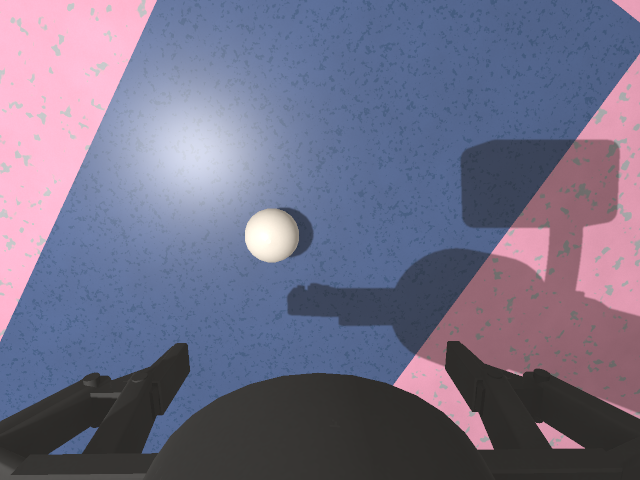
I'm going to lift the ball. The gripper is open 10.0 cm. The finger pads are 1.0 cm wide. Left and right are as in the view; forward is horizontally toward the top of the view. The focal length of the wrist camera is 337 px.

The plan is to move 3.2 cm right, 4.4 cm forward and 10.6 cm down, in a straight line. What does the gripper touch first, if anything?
The ball

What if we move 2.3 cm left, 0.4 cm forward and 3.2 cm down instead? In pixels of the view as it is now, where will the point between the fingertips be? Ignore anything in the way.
(269, 312)

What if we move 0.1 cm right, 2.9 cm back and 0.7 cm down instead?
(319, 409)

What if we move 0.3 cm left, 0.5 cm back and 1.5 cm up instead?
(310, 393)

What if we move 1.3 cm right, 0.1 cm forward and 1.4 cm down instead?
(347, 335)

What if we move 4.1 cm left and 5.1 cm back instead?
(221, 466)

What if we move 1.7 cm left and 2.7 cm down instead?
(282, 324)

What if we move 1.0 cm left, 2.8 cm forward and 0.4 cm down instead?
(292, 285)

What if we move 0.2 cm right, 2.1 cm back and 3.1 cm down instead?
(322, 359)
